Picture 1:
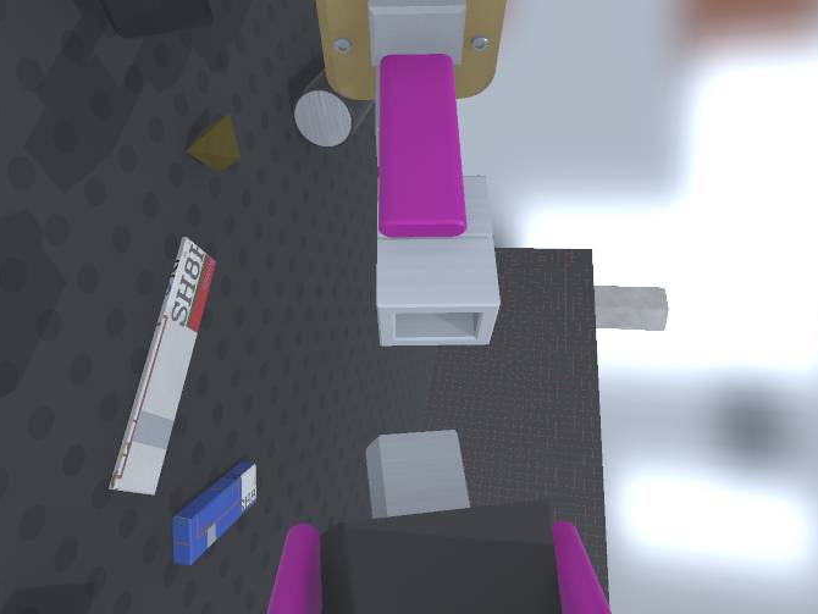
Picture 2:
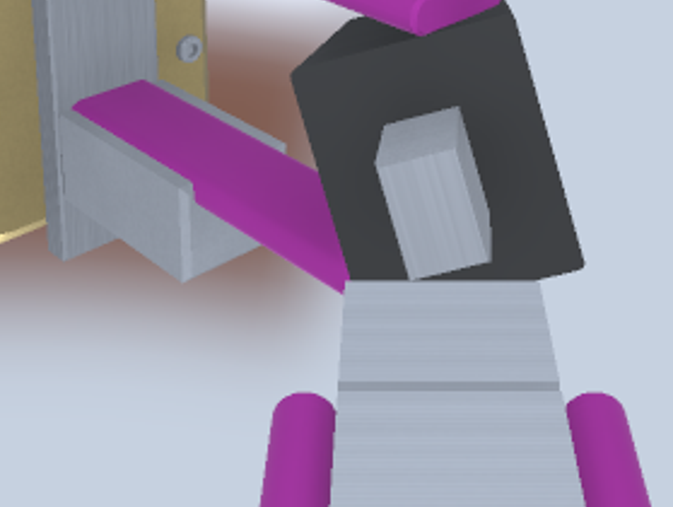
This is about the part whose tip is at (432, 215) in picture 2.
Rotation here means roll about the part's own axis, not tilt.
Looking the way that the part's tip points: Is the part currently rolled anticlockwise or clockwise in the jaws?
clockwise
